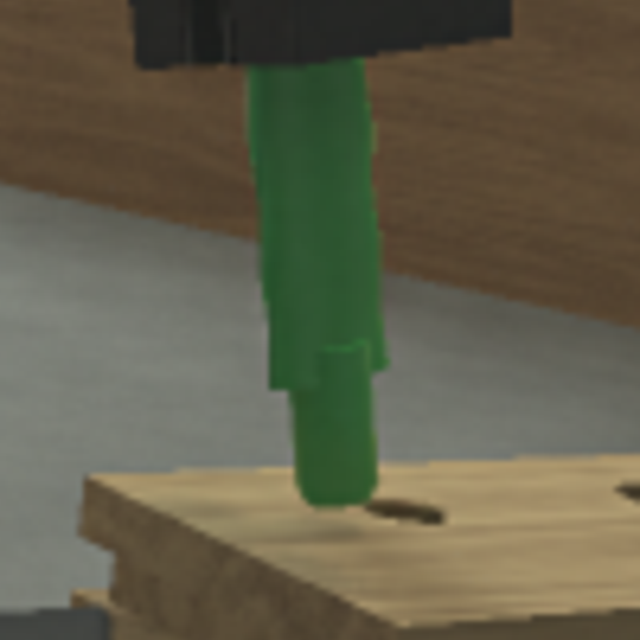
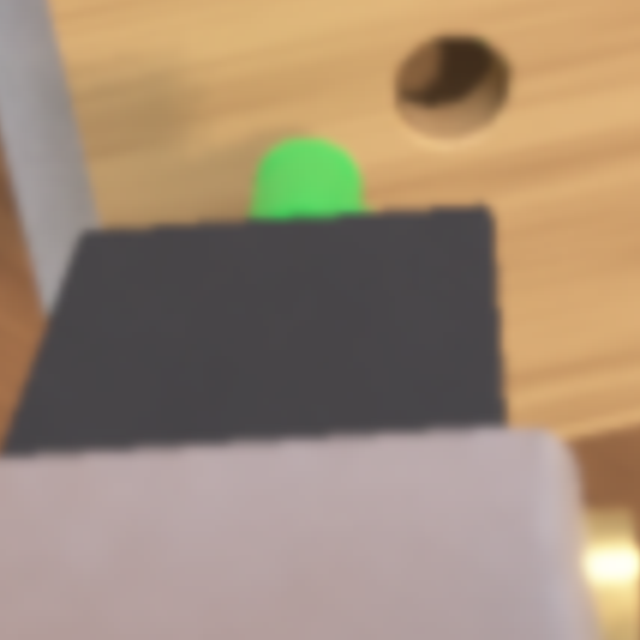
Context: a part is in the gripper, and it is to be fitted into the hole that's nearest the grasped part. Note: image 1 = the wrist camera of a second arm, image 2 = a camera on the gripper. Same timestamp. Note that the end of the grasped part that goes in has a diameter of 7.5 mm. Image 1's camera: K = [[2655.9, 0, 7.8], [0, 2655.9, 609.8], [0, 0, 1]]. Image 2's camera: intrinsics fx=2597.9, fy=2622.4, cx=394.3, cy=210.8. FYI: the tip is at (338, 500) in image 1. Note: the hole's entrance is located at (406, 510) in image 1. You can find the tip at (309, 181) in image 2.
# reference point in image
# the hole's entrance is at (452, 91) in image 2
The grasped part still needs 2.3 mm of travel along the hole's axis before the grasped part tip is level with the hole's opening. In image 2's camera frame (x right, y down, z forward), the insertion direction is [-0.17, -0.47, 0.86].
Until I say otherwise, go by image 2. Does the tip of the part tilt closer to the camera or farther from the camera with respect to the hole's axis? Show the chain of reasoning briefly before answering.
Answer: Tip at (309, 181)
10 mm back along its center line: (303, 237)
If it were straight, that would be at (330, 252)
The difference has a component of 22.3 px closer to the camera
At about 13.25 px/mm, that's 22.3 / 13.25 = 1.7 mm
Its rear end leans asin(1.7 / 10) = 10° that way, so its tip points farther from the camera
Answer: Farther
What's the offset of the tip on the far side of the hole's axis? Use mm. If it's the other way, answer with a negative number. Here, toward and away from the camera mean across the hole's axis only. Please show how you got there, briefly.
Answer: Image 2: tip at (309, 181), hole at (452, 91)
Image 1: tip at (338, 500), hole at (406, 510)
Let g be the gap along the axis, d the offset away from image 2's camera, and s the offset to the right in image 2
s ≈ -11.5 mm
In image 2 it looks 1.7 mm out along the axis: 0.47 g + 0.88 d + 0.06 s = 1.7
In image 1 it looks 0.0 mm out along the axis: 0.97 g - 0.14 d + 0.18 s = 0.0
Solving: g = 2.3 mm, d = 1.5 mm
Answer: 1.5
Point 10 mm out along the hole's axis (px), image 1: (422, 406)
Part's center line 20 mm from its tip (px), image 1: (322, 280)
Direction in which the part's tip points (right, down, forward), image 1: [0.10, 0.96, 0.24]
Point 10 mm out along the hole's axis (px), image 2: (481, 158)
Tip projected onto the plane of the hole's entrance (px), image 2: (304, 165)
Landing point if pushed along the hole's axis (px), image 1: (335, 525)
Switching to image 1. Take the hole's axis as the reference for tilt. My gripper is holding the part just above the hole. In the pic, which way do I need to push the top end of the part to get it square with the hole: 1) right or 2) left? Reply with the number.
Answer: 1
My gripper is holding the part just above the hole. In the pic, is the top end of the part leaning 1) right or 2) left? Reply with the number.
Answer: 2
